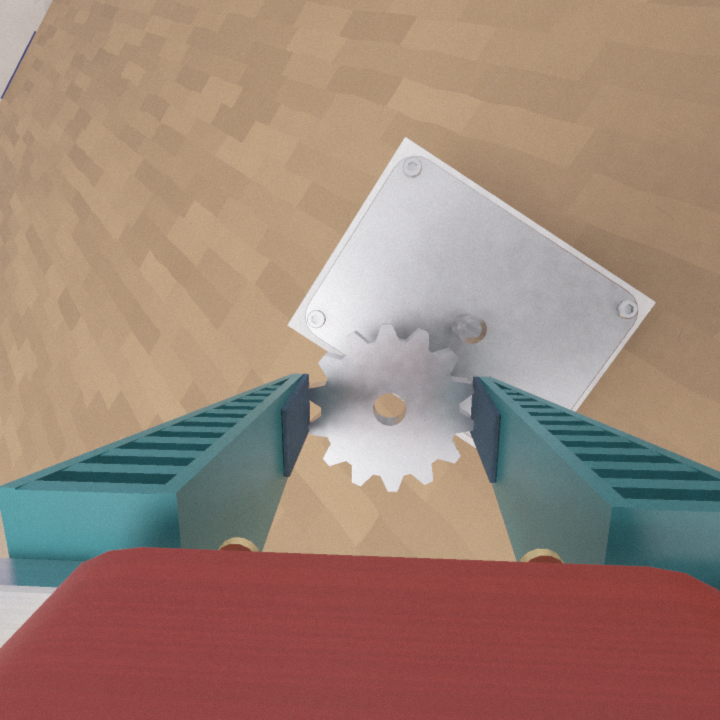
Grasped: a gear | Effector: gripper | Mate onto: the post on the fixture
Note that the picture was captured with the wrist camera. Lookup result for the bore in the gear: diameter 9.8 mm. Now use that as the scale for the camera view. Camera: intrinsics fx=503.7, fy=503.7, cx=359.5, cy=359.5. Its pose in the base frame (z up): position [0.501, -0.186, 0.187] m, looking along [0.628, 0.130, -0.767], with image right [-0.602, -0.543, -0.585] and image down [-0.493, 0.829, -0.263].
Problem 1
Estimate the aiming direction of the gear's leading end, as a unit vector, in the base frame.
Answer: [0.64, 0.00, -0.77]

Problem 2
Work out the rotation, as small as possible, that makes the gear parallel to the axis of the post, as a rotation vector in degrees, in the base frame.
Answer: [0, 0, 0]

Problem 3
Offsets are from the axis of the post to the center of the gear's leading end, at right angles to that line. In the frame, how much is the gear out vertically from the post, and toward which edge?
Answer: 22.7 mm, toward the bottom edge

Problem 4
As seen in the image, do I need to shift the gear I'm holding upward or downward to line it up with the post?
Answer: upward

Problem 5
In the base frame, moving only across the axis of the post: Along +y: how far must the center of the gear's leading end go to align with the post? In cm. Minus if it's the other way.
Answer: -3.30
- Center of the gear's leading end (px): x=389, y=402
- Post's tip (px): x=473, y=329
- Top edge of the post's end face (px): x=473, y=321
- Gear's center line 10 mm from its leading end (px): x=389, y=409
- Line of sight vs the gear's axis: 11°
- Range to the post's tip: 16.1 cm
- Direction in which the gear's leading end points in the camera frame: [0.06, -0.12, 0.99]

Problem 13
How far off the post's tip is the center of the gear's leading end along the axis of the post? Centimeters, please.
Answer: Unclear when looking along the axis: about 0.00 to 1.20 cm. A side view would settle it.
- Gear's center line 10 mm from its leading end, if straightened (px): x=389, y=409
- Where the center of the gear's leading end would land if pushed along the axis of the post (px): x=389, y=400
